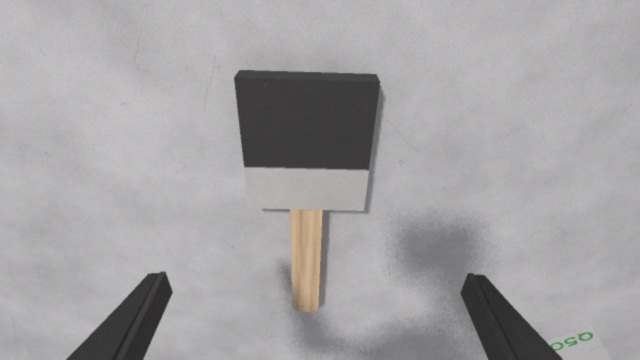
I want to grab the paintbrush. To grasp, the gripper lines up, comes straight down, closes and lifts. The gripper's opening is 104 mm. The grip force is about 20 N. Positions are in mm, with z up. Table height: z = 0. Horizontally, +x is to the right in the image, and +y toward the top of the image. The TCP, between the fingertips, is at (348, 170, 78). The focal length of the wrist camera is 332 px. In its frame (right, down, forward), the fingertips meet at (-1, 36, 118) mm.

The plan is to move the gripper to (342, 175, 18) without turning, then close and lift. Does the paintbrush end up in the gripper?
No

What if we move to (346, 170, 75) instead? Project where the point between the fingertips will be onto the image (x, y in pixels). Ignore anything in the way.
(313, 276)

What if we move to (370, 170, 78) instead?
(379, 281)

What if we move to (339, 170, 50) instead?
(297, 229)
